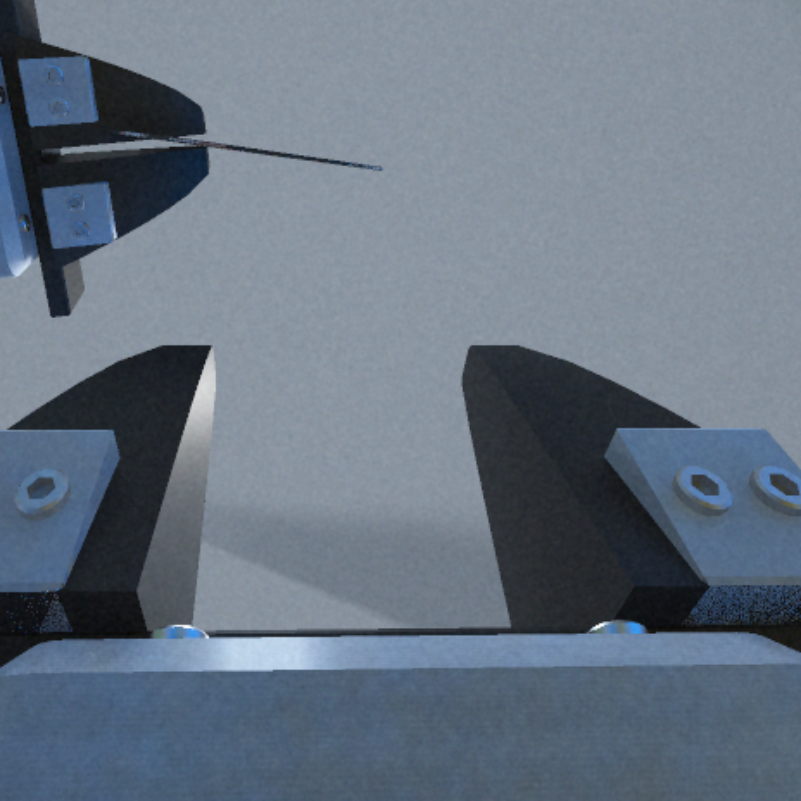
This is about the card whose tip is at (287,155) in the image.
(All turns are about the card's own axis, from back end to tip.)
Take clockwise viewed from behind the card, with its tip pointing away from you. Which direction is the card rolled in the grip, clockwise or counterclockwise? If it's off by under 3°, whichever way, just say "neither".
Counterclockwise
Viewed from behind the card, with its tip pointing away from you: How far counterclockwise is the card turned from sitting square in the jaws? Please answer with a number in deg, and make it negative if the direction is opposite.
13.5
